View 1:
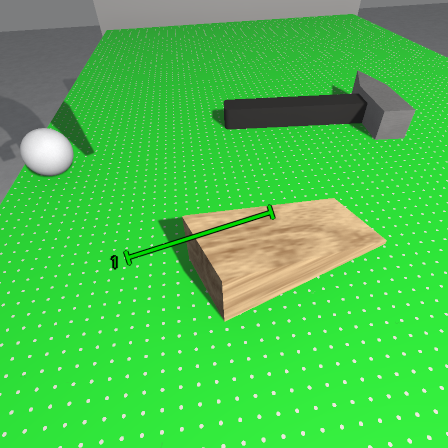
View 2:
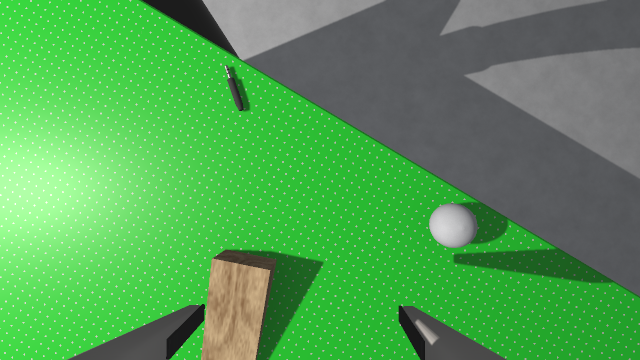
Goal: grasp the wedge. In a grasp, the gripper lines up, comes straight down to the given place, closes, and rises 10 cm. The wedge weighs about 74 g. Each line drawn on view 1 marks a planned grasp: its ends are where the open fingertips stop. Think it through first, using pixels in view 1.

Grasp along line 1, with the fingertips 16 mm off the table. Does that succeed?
Open fingertips: (127, 257) and (271, 212)
Way in: a finger hits the wedge at (274, 211).
Answer: No
